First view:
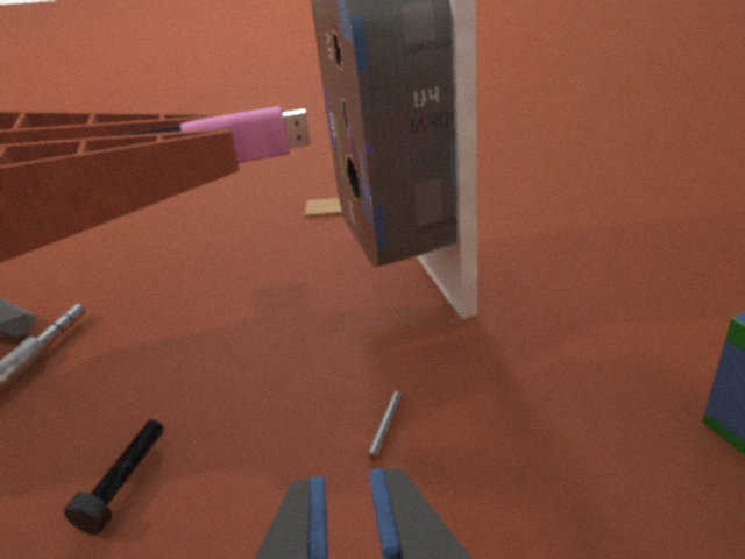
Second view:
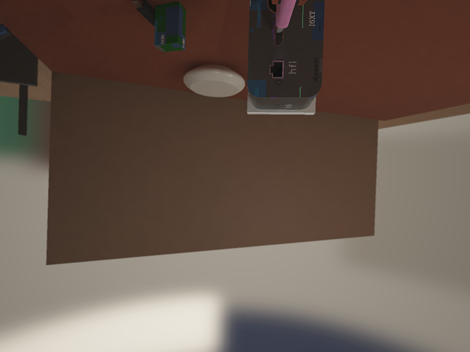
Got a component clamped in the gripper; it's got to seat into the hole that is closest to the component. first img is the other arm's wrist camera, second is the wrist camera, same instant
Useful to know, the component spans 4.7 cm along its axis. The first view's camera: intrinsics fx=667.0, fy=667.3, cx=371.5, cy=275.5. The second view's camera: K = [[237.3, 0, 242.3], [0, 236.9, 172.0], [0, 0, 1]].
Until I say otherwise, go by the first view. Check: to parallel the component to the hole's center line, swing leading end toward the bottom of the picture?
no

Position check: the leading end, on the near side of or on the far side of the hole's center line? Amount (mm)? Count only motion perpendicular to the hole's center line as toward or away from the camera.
0 mm

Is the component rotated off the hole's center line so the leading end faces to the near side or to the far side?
near side

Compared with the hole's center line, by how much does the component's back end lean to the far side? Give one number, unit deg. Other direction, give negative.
6
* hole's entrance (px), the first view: [345, 118]
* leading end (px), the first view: [307, 126]
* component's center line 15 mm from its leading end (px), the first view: [270, 133]
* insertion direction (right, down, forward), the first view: [0.94, -0.26, 0.21]
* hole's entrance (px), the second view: [279, 35]
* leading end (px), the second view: [280, 23]
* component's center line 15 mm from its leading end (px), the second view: [283, 9]
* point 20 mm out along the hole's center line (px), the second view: [280, 19]
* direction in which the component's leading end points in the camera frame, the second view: [0.00, -0.01, 1.00]
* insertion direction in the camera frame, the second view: [0.10, 0.00, 0.99]
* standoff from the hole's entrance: 16 mm
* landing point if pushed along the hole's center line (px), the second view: [279, 35]
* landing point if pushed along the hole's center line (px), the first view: [345, 118]
